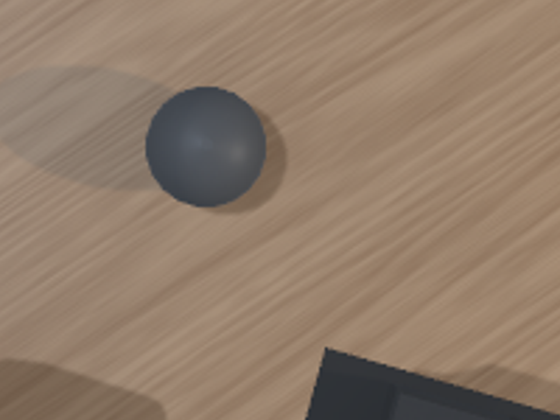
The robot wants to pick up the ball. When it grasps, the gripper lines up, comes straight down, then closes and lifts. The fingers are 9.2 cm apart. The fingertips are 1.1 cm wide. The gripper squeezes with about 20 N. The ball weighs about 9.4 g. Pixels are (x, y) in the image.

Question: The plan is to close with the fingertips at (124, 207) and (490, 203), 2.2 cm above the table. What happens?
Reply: A finger catches its edge, and pushes it aside.
